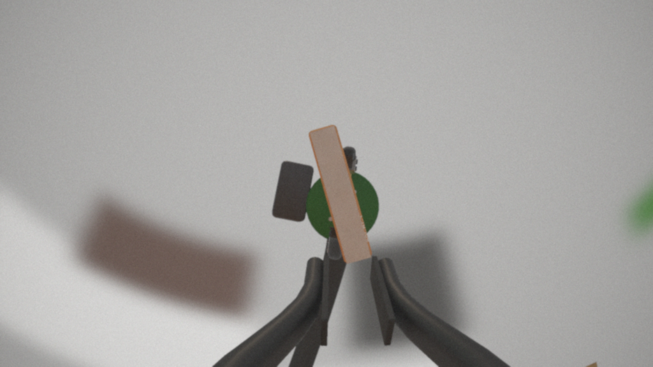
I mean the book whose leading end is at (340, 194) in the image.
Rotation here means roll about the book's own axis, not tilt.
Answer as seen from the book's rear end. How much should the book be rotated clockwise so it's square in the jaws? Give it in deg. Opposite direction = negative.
-24
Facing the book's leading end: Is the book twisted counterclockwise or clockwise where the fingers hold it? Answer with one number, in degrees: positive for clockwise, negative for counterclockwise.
-24
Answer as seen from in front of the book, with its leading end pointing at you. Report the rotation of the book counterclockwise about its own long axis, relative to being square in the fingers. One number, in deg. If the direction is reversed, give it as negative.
24
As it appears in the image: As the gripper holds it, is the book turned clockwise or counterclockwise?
counterclockwise
